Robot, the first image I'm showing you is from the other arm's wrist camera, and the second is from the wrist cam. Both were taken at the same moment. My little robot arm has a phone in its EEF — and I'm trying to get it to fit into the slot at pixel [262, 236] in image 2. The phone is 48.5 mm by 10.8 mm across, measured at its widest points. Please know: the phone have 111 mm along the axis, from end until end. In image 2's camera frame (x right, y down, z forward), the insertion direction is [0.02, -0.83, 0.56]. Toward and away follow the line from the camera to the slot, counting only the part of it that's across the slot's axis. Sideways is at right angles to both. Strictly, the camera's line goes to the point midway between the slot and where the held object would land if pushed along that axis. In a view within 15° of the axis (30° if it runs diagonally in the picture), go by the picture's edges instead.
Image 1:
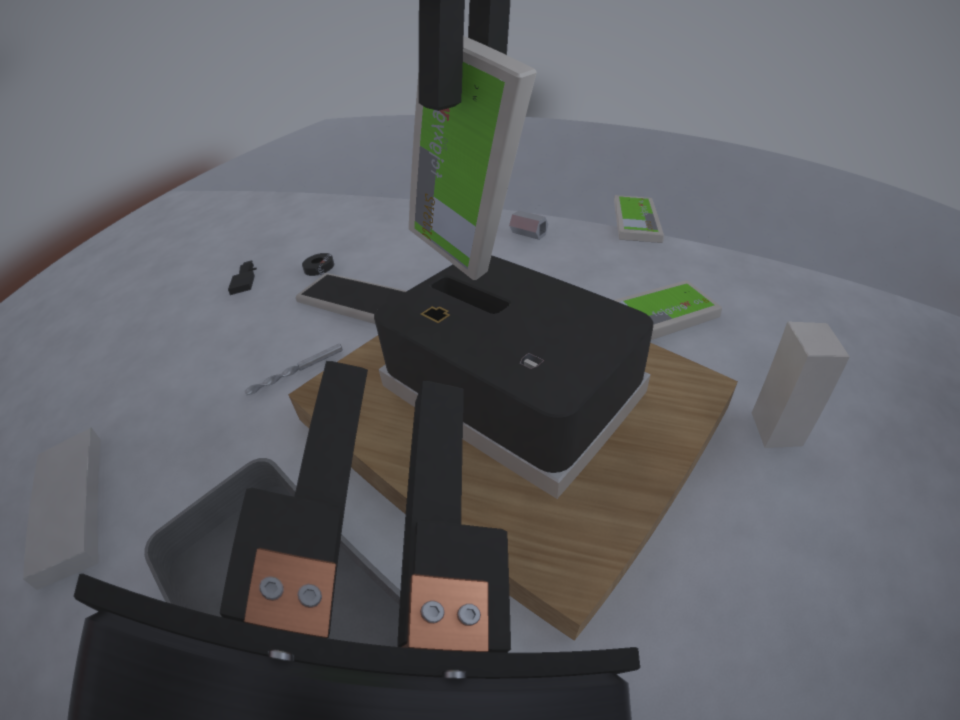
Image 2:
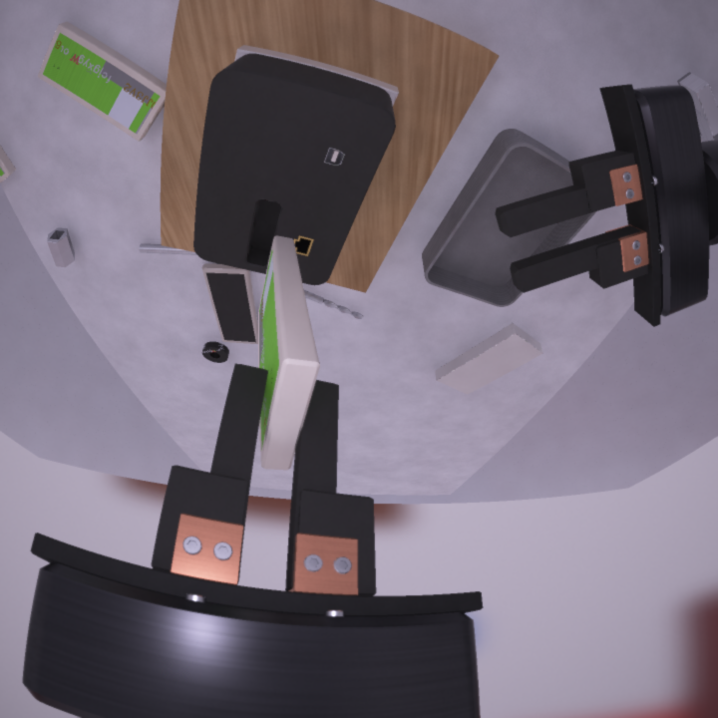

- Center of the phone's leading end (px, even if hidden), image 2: (274,277)

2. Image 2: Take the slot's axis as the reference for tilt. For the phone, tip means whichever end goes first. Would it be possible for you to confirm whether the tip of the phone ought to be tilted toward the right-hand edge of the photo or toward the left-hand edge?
It ought to be tilted toward the right-hand edge.

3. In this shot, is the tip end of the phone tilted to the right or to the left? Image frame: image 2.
It's tilted to the left.
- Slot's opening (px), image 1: (468,293)
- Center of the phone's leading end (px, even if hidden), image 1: (446,249)
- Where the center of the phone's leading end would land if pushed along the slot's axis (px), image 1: (453,304)
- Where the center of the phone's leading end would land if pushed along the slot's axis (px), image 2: (284,239)
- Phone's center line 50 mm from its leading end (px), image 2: (278,324)
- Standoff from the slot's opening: 34.1 mm

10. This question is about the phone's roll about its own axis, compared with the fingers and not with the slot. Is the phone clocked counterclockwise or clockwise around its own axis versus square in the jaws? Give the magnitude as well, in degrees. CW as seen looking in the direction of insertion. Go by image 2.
Counterclockwise, 1°
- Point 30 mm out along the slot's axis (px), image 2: (251,268)

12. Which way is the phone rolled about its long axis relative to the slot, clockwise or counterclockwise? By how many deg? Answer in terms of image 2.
Counterclockwise, 1°

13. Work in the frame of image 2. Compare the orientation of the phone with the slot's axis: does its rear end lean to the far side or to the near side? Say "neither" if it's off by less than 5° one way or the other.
Near side
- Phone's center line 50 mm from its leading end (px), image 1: (457,173)

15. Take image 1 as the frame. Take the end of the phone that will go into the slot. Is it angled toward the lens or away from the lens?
Away from the lens

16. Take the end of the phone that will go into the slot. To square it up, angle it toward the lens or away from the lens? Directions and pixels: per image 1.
Toward the lens
